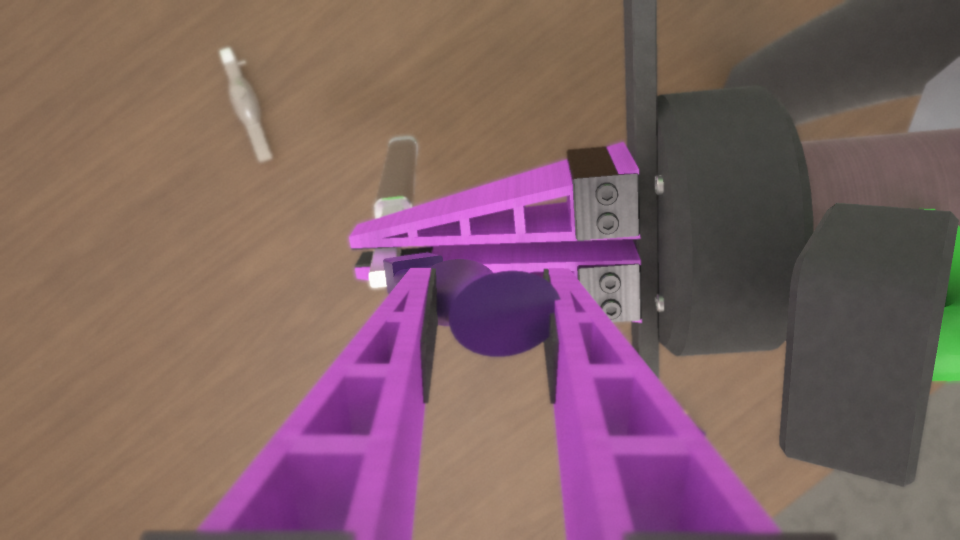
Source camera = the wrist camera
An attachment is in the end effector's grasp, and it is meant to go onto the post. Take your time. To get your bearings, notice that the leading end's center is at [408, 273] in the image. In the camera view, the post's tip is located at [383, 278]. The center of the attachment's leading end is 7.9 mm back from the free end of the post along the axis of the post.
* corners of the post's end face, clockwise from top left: [368, 272], [395, 269], [398, 284], [370, 288]
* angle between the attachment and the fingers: 29°
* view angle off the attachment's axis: 11°
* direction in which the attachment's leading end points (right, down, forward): [-0.28, -0.08, 0.96]
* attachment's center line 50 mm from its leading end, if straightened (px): [401, 374]
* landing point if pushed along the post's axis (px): [409, 262]
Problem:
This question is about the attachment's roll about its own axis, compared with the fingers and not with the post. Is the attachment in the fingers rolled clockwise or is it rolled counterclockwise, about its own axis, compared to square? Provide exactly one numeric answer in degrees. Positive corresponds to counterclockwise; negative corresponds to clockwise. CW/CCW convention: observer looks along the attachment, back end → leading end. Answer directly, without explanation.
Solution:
7
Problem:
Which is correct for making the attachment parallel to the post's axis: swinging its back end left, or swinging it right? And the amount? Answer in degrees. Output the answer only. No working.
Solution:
left, 10°
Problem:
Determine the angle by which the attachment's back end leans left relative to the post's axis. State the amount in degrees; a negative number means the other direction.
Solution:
-10
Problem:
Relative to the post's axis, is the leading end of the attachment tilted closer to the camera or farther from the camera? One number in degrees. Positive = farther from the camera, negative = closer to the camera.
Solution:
20
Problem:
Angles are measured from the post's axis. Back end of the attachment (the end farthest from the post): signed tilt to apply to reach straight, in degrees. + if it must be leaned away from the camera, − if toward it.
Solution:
20°
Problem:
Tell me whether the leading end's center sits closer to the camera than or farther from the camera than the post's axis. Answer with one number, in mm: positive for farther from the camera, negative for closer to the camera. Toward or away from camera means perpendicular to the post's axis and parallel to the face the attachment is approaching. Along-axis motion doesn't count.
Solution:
-6
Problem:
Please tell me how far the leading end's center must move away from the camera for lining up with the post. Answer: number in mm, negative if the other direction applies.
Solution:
6
